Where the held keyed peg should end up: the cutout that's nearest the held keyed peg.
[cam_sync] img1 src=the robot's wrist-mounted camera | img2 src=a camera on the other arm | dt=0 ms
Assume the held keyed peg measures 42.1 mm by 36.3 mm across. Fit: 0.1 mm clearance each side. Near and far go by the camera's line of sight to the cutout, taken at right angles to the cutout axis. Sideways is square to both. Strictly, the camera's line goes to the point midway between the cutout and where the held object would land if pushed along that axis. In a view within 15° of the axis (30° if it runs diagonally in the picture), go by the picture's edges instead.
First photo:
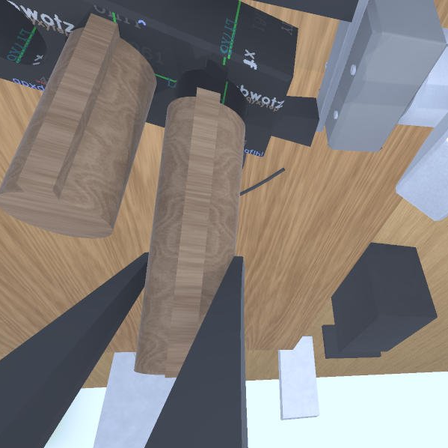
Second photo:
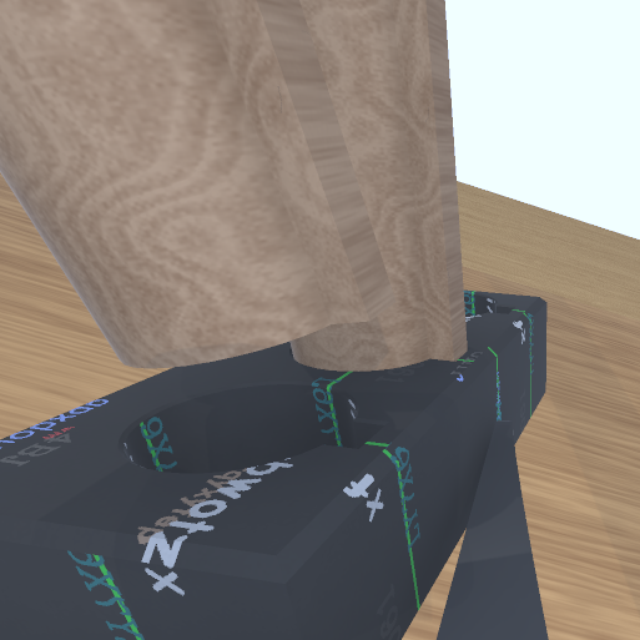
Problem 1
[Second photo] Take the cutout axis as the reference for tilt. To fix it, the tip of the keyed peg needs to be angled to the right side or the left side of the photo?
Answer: It needs to be angled to the left side.
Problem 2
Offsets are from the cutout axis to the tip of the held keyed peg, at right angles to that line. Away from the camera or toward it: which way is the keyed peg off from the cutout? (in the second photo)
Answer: toward
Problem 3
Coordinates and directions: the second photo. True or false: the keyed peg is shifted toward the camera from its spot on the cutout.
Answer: True
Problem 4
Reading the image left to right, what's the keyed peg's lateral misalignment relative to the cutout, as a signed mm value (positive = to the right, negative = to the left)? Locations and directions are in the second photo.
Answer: +4 mm
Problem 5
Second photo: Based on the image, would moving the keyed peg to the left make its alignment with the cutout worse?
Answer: No
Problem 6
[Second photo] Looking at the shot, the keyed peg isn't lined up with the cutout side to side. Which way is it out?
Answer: Right
